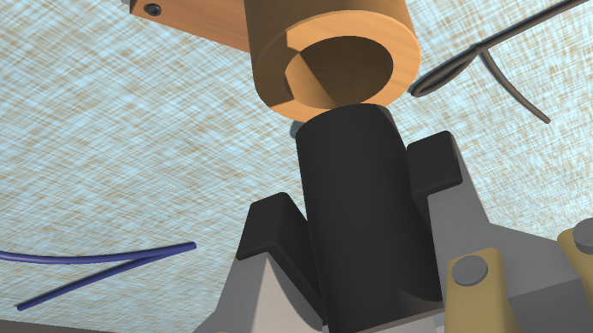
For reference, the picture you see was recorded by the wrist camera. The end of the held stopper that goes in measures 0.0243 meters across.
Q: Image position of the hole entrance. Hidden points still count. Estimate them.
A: [339, 75]

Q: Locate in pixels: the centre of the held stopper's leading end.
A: [343, 128]

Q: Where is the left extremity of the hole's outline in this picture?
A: [285, 87]

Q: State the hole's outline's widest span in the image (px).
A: 111 px

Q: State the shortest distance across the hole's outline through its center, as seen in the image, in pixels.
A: 71 px

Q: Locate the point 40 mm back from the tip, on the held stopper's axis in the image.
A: [397, 319]

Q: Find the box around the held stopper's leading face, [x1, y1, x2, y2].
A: [295, 103, 390, 150]

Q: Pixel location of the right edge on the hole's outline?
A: [393, 64]

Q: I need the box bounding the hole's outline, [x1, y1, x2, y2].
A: [284, 35, 393, 109]

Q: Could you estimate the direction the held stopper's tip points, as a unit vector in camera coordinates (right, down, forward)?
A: [-0.26, -0.91, 0.31]

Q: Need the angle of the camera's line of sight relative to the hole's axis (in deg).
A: 51°

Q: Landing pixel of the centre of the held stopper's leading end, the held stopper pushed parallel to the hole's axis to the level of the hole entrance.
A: [331, 69]

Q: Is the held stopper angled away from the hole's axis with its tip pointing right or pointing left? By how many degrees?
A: Left, 3°

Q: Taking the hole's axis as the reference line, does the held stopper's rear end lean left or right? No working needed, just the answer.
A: Right

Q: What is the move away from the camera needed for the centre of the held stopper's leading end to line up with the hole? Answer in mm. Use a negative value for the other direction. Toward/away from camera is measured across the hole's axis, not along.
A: 3

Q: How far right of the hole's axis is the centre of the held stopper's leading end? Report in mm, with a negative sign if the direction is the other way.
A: -2

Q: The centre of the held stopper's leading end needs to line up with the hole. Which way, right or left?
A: Right

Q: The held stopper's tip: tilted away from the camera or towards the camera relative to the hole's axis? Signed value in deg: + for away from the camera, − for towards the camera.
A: -10
